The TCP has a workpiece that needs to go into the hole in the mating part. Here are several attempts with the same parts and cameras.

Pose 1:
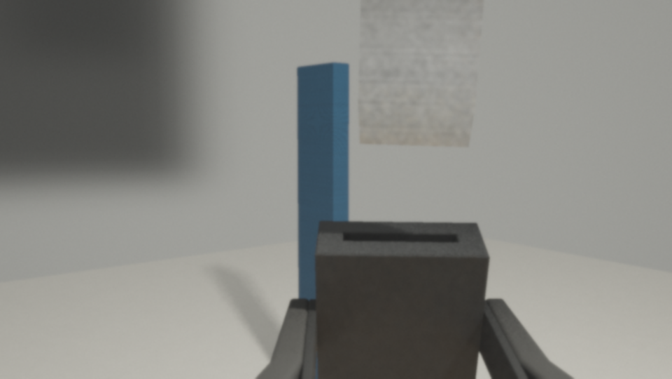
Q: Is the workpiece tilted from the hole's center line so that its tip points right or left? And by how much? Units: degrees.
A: 0 degrees
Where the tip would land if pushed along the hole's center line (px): (409, 239)
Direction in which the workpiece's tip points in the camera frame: [-0.01, 0.95, 0.31]

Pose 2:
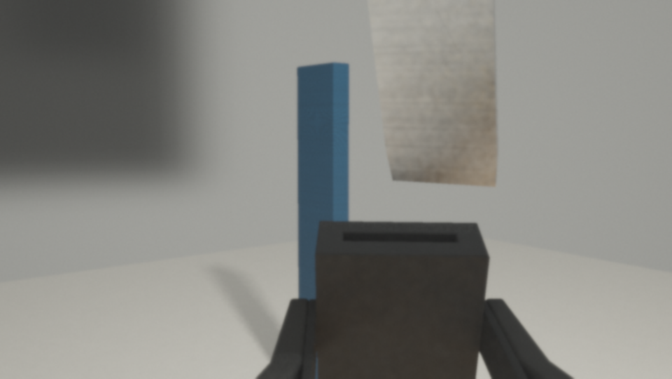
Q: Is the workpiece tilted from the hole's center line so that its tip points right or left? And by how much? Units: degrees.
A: Right, 8 degrees
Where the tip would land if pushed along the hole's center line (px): (438, 237)
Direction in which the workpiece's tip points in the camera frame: [0.15, 0.87, 0.47]

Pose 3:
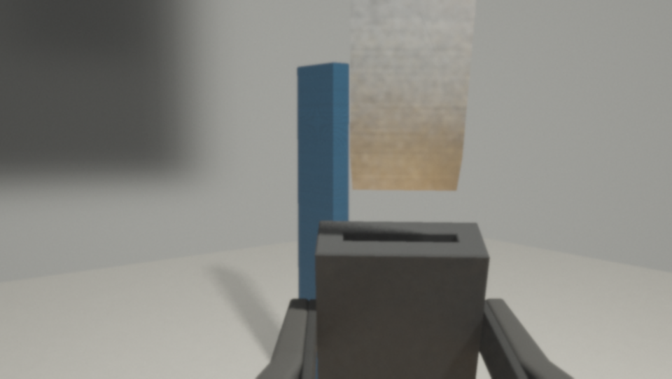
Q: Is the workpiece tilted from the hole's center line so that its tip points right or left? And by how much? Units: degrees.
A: 0 degrees
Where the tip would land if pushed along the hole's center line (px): (402, 237)
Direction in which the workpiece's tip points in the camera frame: [0.00, 0.91, 0.41]

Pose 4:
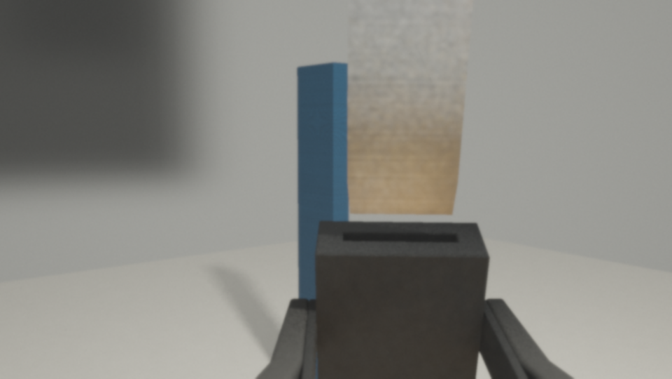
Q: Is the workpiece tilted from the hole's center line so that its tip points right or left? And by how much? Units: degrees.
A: 0 degrees
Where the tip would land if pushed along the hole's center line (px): (399, 236)
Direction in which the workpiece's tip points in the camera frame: [0.01, 0.91, 0.42]
